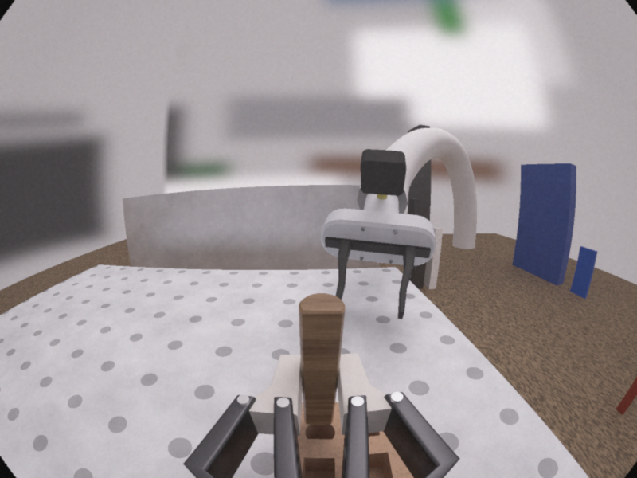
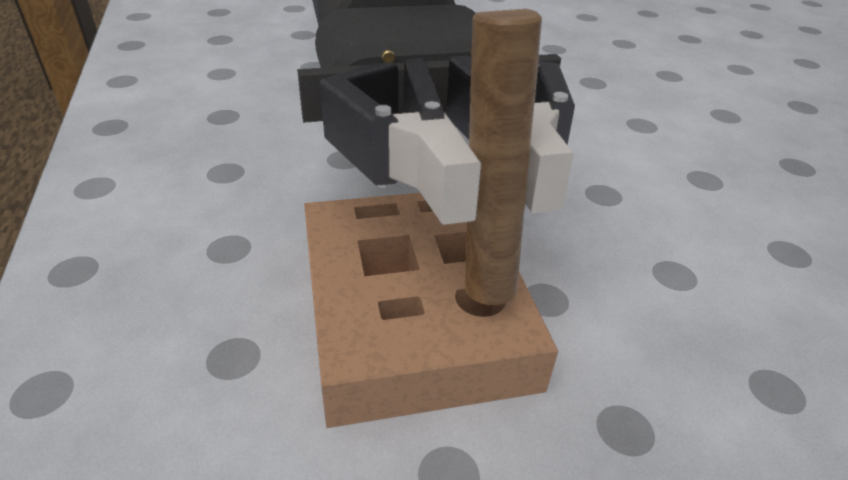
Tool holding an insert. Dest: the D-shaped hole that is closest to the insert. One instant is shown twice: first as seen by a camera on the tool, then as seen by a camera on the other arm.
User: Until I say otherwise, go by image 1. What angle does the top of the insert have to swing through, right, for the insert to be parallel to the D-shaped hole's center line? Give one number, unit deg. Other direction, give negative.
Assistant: -1

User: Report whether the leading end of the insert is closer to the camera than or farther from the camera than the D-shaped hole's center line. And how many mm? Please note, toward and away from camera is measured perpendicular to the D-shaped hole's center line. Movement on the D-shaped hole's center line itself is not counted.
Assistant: Farther, 5.2 mm

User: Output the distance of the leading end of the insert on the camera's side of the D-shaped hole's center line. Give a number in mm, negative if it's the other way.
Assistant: -5.2

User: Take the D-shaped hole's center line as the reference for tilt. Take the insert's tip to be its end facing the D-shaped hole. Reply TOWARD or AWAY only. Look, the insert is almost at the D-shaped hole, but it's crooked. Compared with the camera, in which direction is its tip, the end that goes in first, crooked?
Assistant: AWAY

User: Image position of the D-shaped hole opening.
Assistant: (320, 432)

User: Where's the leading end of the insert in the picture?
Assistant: (318, 418)

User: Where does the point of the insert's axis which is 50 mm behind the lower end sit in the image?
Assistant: (320, 367)

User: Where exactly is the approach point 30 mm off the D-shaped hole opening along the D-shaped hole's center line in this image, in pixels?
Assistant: (319, 403)

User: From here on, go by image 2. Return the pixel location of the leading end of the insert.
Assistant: (490, 290)

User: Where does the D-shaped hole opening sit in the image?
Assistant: (480, 297)

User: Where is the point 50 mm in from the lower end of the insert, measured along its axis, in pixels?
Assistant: (499, 147)

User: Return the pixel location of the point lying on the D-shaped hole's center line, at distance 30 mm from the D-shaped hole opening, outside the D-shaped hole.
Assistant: (490, 228)

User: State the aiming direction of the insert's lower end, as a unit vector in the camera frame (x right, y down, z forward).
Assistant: [0.02, 0.84, 0.54]

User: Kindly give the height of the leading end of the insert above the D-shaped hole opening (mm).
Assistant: 8.4 mm

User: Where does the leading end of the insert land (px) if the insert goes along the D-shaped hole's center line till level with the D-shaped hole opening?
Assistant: (488, 308)

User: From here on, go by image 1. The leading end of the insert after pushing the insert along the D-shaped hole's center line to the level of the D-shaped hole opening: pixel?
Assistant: (318, 425)

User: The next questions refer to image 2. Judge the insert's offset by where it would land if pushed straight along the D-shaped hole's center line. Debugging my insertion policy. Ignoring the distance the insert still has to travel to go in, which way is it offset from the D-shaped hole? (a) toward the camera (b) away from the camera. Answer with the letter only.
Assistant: a
